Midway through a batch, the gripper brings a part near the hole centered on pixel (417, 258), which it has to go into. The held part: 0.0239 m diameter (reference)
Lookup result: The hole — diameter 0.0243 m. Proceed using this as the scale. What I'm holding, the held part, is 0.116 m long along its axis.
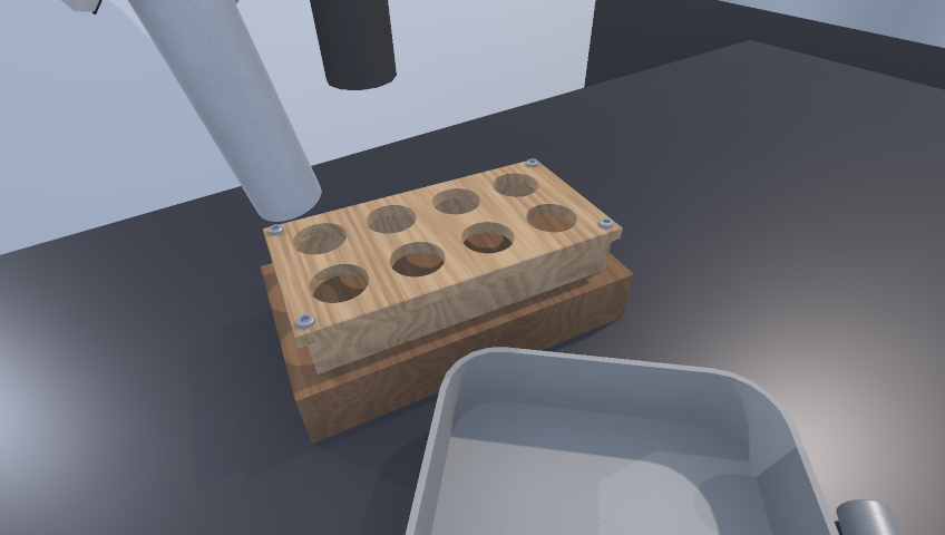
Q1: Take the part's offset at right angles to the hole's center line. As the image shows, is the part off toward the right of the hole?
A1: No

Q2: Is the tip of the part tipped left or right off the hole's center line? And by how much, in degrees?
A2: Right, 9°

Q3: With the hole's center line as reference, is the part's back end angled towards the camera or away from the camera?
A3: Towards

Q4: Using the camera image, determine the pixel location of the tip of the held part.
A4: x=289, y=199

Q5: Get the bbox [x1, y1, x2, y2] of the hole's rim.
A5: [389, 241, 445, 276]

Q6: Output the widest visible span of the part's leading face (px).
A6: 67 px

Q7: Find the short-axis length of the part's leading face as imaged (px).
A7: 37 px

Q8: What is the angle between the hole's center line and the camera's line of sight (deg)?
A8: 52°

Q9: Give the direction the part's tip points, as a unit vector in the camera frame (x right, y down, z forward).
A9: [0.14, 0.66, 0.74]

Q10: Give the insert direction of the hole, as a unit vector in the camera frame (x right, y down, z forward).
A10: [0.01, 0.77, 0.64]

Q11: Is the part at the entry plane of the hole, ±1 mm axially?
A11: No

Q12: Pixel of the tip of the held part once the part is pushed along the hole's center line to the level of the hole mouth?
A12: x=312, y=279

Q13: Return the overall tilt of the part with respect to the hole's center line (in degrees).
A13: 11°
